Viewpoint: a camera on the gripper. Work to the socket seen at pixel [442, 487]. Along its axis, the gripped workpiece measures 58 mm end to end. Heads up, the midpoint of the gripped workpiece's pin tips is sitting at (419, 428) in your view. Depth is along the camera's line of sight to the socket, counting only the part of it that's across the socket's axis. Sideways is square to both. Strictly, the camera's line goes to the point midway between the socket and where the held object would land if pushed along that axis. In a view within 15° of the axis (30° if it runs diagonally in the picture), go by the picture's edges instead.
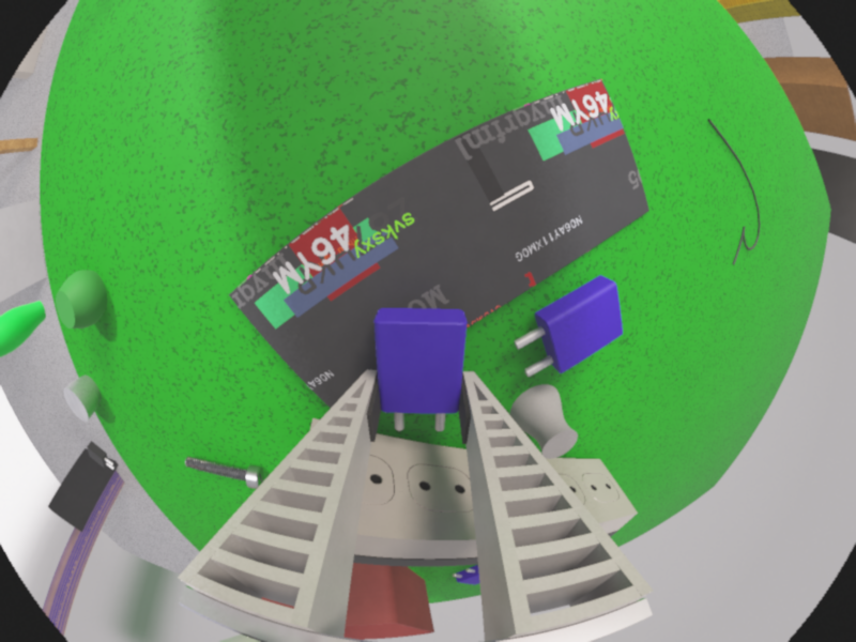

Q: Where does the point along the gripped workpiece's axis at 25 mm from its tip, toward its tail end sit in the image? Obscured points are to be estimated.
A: (419, 386)
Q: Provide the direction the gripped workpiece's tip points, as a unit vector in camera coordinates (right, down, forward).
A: [-0.02, 0.91, 0.40]
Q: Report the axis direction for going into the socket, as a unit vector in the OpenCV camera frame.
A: [-0.39, 0.86, 0.32]
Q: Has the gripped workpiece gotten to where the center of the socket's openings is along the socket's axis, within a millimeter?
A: no
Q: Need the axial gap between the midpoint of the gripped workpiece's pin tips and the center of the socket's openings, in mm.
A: 19
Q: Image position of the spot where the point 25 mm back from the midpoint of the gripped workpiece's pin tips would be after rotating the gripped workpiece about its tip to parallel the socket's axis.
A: (441, 388)
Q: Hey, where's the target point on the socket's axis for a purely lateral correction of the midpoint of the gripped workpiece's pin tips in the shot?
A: (460, 464)
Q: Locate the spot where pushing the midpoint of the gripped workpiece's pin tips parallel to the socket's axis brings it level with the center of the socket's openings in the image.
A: (405, 453)
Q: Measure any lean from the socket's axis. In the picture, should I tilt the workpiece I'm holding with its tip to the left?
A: Yes
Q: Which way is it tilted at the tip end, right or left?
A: right
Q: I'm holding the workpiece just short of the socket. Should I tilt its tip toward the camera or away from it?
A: Toward the camera.
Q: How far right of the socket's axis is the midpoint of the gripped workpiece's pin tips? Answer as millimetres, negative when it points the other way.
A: -25
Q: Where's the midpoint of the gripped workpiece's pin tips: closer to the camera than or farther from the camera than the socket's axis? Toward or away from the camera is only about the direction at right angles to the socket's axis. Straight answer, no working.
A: farther
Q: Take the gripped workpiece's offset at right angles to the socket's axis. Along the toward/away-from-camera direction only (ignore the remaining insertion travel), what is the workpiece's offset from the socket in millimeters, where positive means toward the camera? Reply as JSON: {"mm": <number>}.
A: {"mm": -7}
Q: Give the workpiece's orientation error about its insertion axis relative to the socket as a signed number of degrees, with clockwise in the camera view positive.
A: 9°
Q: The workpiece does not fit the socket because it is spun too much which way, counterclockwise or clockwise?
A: clockwise
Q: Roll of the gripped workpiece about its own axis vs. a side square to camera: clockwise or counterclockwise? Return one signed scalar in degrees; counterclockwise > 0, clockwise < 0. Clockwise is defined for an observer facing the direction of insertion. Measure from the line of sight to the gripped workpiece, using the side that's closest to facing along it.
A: -1
